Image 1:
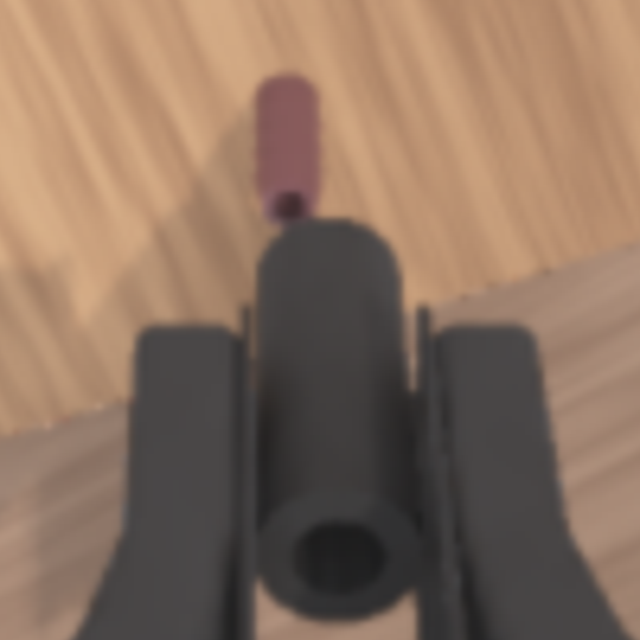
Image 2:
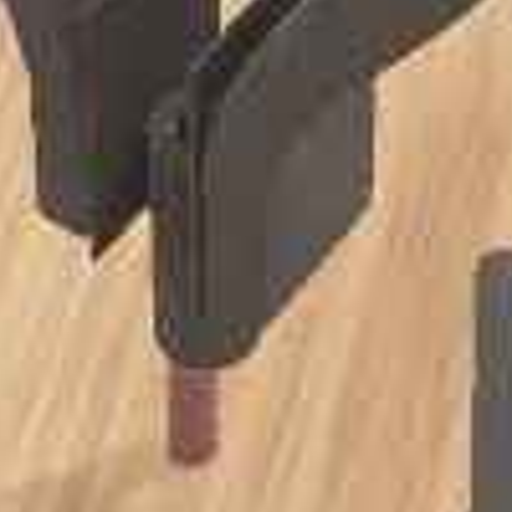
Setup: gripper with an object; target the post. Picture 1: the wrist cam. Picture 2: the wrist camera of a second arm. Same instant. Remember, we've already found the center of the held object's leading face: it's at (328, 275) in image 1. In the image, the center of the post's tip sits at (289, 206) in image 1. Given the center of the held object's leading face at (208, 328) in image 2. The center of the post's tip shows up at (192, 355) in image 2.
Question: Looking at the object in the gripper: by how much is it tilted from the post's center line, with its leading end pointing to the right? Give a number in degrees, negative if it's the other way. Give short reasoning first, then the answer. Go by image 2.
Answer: Leading end at (208, 328)
10 mm back along its center line: (207, 254)
If it were straight, that would be at (208, 254)
The difference has a component of 1.1 px to the left
At about 11.99 px/mm, that's 1.1 / 11.99 = 0.1 mm
Its rear end leans asin(0.1 / 10) = 1° that way, so its leading end points to the right
=> 1
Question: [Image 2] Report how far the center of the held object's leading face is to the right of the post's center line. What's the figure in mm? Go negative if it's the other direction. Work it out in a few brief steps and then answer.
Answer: Leading end at (208, 328), post at (192, 355)
Gap along the axis ≈ 6.5 mm
Pushed straight on, it lands at (208, 375)
Its miss has a component of 16.1 px to the right
Scale that way ≈ 11.52 px/mm
Offset = 16.1 / 11.52 = 1.4 mm
=> 1.4
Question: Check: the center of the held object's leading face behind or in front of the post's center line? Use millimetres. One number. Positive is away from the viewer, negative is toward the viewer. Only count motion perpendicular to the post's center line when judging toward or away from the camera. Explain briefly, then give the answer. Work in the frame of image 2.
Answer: Image 2: leading end at (208, 328), post at (192, 355)
Image 1: leading end at (328, 275), post at (289, 206)
Let g be the gap along the axis, d the offset away from image 2's camera, and s the offset to the right in image 2
s ≈ 1.4 mm
In image 2 it looks 2.2 mm out along the axis: 0.6 g + 0.8 d = 2.2
In image 1 it looks 4.4 mm out along the axis: 0.55 g - 0.69 d - 0.47 s = 4.4
Solving: g = 6.5 mm, d = -2.1 mm
=> -2.1
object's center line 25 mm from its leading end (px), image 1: (338, 542)
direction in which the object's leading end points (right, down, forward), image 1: [0.01, -0.40, 0.92]
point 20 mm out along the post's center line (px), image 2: (191, 208)
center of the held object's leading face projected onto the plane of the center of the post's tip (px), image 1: (325, 217)
